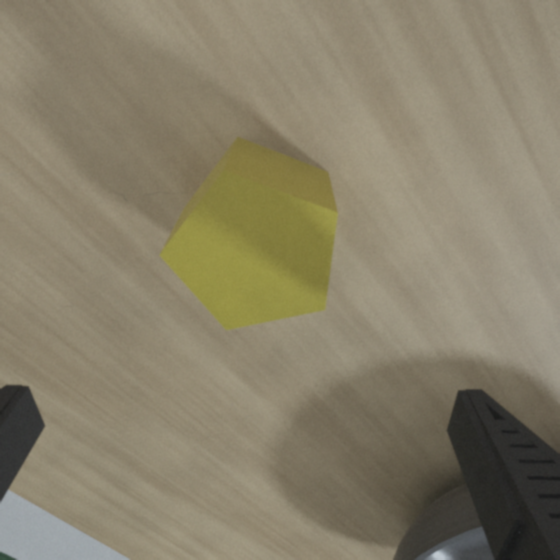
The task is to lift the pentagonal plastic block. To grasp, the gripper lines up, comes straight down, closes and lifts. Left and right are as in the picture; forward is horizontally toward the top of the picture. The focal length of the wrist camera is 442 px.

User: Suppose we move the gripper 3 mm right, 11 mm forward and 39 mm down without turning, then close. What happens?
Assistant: It's held firmly, and lifts cleanly.
